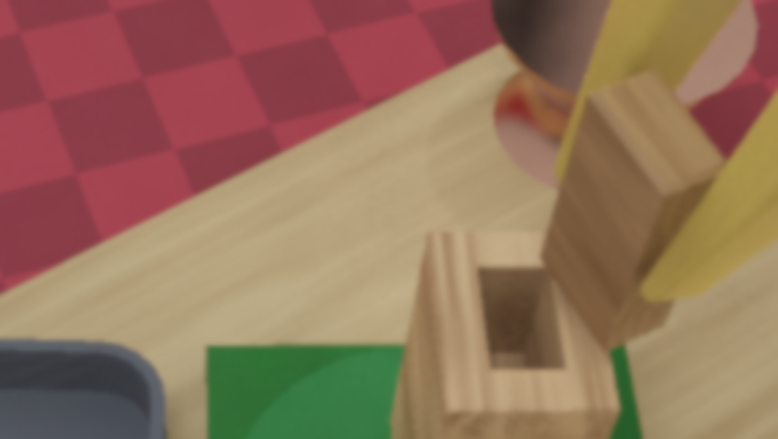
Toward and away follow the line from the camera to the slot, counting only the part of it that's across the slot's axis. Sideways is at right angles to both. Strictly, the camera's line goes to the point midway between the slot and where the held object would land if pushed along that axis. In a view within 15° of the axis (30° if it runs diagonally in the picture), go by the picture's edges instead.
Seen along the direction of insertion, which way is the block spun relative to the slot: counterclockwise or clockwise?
It's spun counterclockwise.

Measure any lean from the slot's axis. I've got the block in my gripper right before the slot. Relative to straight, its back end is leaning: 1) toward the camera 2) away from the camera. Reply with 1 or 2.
1

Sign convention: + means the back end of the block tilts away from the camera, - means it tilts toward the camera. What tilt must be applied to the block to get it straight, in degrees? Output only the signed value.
+4.1

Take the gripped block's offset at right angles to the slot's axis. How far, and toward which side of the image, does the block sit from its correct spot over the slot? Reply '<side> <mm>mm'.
right 9.9mm

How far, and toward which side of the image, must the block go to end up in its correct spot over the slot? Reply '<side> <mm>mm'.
left 9.9mm

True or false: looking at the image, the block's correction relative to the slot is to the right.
False

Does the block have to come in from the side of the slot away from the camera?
Yes

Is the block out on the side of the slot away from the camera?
Yes
